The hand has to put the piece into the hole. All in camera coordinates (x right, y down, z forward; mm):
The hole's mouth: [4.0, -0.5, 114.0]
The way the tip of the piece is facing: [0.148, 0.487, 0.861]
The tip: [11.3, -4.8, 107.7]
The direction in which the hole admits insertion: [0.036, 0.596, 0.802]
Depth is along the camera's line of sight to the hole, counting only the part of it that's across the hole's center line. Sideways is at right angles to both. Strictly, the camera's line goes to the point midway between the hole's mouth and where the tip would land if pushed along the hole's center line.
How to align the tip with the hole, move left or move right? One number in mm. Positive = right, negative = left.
-8

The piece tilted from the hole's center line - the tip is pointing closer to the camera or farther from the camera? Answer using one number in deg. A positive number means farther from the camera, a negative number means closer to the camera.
7.5

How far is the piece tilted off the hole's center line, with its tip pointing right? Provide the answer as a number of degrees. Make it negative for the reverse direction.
6.0
